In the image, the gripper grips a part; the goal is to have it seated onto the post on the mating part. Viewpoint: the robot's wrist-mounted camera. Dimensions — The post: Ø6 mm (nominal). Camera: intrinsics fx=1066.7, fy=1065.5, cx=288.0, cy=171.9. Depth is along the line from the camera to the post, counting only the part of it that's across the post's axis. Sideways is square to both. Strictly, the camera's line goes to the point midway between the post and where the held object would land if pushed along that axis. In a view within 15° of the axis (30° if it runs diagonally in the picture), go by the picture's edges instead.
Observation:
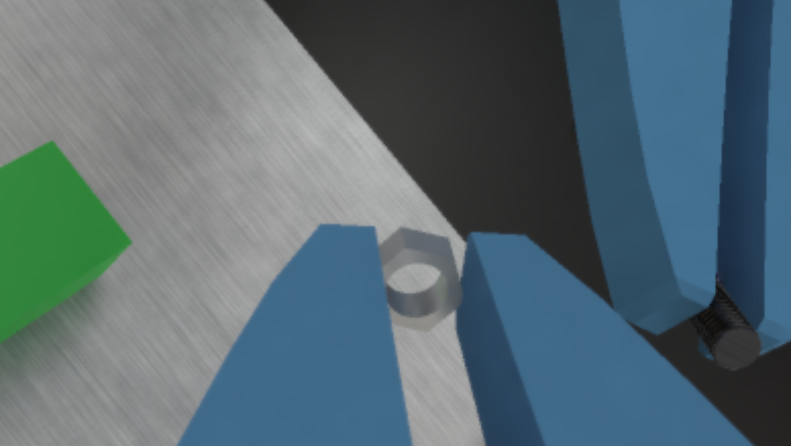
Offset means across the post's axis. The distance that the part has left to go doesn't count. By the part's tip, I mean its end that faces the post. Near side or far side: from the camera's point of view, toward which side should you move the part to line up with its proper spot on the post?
Far side

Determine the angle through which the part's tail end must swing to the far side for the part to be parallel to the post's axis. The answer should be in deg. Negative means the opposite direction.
-2

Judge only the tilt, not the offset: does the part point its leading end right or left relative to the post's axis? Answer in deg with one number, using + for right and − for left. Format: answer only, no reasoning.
0

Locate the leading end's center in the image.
(411, 267)

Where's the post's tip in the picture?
(737, 349)

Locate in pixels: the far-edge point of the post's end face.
(745, 368)

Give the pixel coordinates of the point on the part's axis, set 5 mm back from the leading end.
(416, 290)

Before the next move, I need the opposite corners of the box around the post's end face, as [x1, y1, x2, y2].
[713, 328, 762, 370]

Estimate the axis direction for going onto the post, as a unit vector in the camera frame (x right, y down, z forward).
[0.02, -0.39, 0.92]

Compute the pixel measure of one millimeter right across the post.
8.7

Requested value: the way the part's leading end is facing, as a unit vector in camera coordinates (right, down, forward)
[0.00, -0.42, 0.91]

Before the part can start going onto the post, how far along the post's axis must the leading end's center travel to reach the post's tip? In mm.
3.5 mm

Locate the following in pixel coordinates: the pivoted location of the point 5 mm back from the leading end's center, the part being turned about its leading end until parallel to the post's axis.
(415, 289)

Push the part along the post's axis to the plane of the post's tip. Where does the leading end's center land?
(409, 253)

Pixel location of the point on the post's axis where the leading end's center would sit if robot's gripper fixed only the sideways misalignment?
(748, 366)

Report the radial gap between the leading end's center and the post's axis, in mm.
41.8 mm
